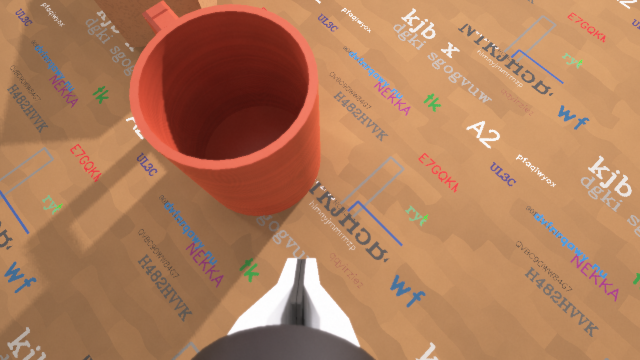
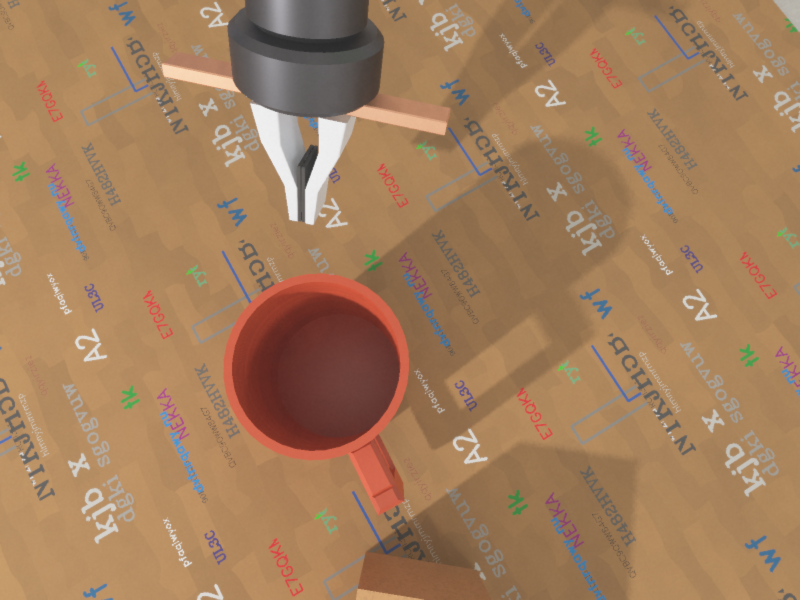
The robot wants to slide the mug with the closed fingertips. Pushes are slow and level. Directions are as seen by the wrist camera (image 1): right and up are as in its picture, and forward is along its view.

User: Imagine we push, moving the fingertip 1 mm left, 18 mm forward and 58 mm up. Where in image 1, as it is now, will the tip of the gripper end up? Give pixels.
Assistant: (302, 150)

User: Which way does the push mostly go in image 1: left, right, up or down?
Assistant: up

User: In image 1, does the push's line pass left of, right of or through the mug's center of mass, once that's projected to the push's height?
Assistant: Right of it

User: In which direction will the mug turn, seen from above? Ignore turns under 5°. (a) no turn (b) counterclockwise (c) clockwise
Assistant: b
